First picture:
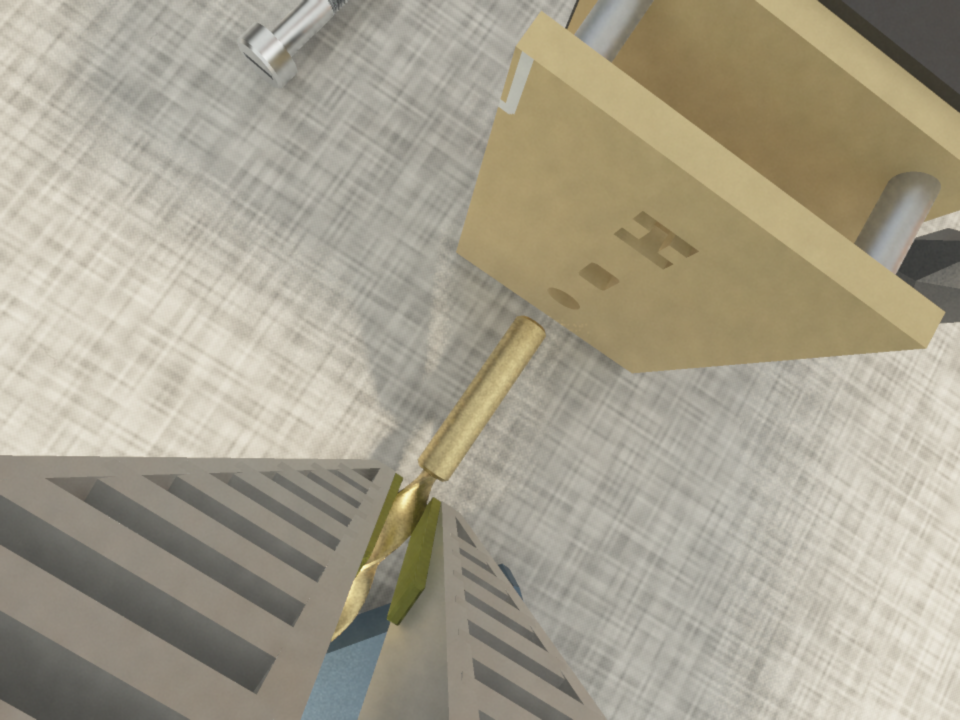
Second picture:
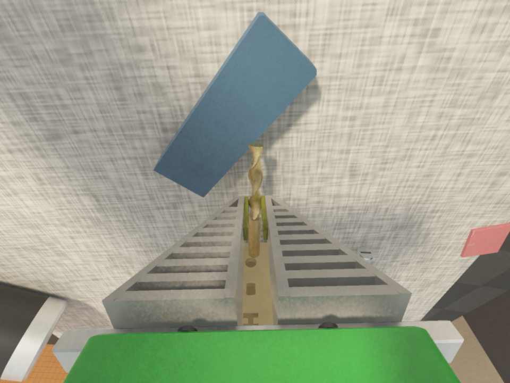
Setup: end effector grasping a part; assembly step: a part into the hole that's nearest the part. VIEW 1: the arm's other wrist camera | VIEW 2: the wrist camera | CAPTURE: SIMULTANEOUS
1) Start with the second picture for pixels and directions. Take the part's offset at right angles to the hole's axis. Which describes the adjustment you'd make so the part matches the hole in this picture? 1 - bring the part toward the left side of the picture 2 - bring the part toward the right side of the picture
1
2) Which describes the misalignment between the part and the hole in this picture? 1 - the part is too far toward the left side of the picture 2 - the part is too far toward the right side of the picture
2
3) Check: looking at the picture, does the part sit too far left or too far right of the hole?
Too far right
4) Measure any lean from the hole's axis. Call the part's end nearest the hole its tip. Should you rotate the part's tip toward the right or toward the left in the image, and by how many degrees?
Toward the right, 2°
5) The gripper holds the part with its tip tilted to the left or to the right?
The tip is tilted to the left.
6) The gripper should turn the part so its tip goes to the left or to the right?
So the tip goes to the right.
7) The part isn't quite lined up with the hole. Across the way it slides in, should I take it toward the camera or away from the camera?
toward
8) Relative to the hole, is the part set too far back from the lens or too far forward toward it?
Too far back from the lens, 1.3 mm.
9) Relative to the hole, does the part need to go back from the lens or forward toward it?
Forward toward the lens, 1.3 mm.
